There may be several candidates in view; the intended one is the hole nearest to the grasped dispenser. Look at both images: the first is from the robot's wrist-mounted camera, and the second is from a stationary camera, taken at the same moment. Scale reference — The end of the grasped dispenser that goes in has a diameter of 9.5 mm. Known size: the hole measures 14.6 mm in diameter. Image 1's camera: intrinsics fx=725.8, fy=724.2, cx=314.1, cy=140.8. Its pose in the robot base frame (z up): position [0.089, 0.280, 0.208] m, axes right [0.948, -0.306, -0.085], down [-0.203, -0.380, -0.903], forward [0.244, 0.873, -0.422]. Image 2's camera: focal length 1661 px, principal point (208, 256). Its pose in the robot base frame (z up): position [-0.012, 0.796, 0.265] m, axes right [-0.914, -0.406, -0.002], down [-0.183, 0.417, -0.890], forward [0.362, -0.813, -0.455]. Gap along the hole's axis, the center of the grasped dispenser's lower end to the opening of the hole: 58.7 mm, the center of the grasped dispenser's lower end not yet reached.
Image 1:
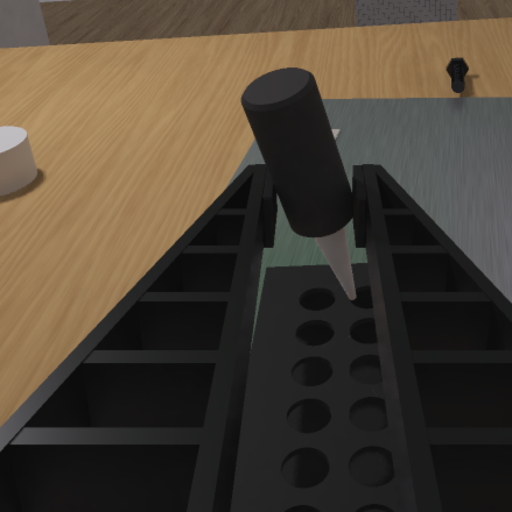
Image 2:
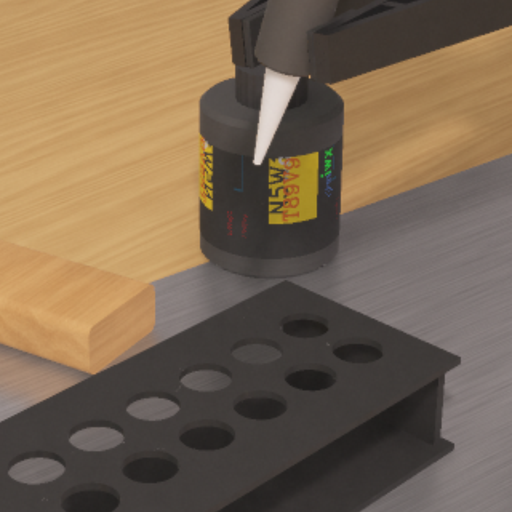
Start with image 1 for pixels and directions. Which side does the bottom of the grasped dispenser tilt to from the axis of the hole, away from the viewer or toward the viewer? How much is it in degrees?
8.2 degrees away
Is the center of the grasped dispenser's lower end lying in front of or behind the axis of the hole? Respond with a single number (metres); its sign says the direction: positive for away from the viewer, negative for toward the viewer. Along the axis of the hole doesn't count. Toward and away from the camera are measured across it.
0.0033
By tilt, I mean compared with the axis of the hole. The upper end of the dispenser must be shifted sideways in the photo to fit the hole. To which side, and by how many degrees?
Right, 11.2°
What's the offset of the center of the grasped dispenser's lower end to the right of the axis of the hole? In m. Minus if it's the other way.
-0.0021
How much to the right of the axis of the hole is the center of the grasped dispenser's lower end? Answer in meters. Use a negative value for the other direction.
-0.0021
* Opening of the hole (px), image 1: (372, 465)
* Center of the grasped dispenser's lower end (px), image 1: (352, 297)
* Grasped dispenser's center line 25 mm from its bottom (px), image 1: (327, 227)
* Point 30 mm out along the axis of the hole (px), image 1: (367, 388)
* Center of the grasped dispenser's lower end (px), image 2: (257, 163)
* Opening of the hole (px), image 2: (256, 350)
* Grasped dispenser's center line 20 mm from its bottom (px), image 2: (276, 94)
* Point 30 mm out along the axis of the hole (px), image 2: (257, 254)
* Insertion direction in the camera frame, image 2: [0.00, 0.89, 0.46]
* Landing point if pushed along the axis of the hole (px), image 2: (254, 357)
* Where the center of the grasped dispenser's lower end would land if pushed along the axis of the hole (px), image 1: (365, 457)
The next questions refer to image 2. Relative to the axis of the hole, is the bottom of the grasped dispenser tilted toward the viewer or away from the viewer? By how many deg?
1.1 degrees away
